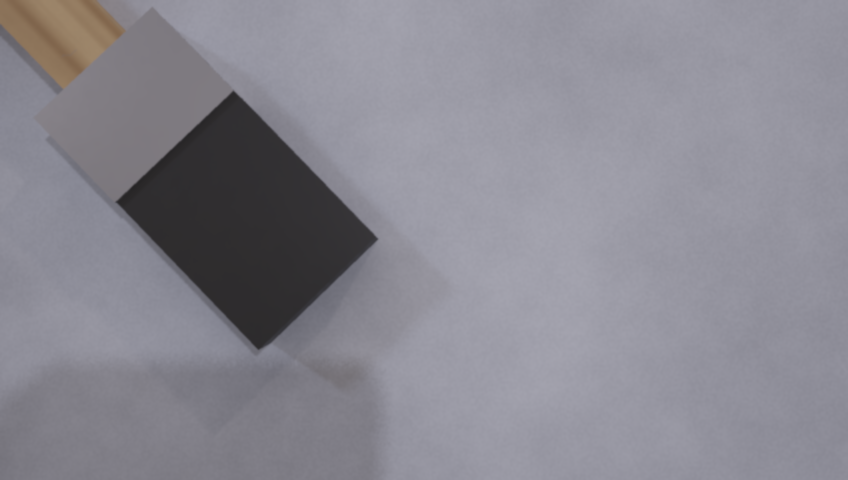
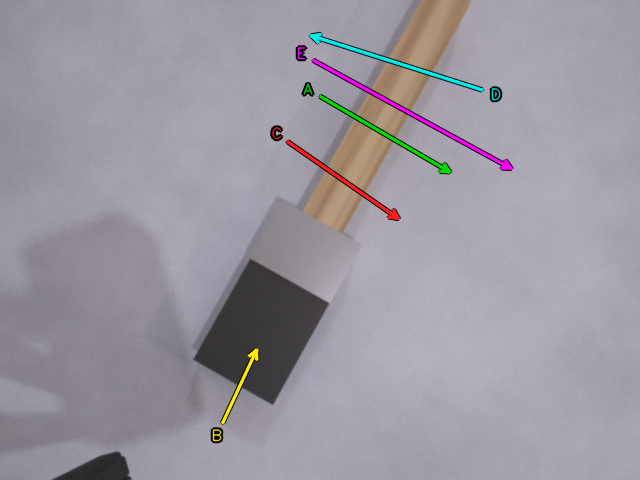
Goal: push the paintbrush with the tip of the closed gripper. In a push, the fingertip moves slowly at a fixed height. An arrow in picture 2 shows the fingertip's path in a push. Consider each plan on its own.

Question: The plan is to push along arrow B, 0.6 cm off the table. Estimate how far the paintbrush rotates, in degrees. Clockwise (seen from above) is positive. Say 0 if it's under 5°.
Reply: 0

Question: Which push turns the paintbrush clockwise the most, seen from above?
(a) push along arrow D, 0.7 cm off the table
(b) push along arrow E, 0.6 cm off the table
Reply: (b)
